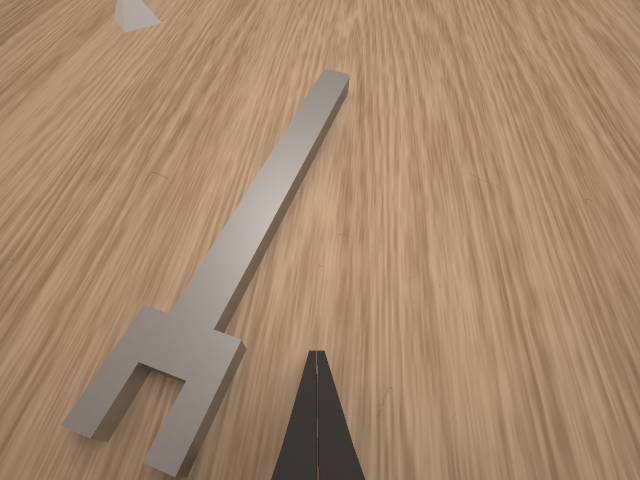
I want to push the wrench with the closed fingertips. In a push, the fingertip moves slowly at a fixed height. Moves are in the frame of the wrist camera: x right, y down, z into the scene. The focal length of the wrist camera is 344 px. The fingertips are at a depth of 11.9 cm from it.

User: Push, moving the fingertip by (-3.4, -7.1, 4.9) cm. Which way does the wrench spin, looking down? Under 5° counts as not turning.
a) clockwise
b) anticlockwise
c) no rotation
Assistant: c
